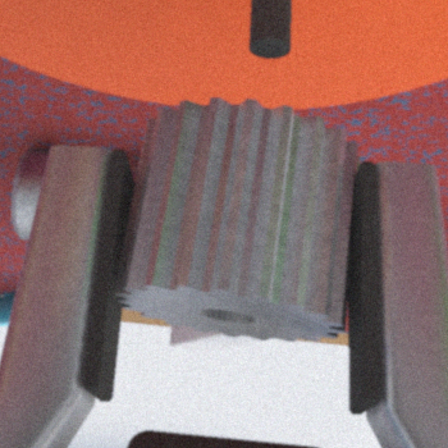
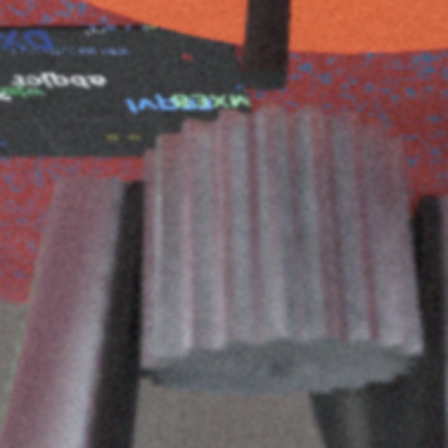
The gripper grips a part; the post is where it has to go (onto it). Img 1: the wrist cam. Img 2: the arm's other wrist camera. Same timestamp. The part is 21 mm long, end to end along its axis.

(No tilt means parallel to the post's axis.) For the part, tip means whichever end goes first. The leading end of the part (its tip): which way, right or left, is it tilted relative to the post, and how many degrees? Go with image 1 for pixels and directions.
Right, 5°
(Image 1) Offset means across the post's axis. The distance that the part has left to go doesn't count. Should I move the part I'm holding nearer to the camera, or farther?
I should move it nearer.
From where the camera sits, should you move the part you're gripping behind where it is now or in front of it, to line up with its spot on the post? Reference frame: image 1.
In front
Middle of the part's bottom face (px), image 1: [252, 144]
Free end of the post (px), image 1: [269, 49]
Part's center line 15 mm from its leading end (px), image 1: [235, 263]
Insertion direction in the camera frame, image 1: [0.05, -0.90, 0.44]
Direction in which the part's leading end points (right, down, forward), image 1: [0.14, -0.89, 0.43]
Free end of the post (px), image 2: [264, 80]
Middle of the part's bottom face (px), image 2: [273, 161]
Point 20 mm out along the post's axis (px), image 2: [253, 252]
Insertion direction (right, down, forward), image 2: [0.05, -0.90, 0.44]
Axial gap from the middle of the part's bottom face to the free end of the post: 11.5 mm
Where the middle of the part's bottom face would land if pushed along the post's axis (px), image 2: [279, 63]
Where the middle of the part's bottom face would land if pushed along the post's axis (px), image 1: [256, 63]
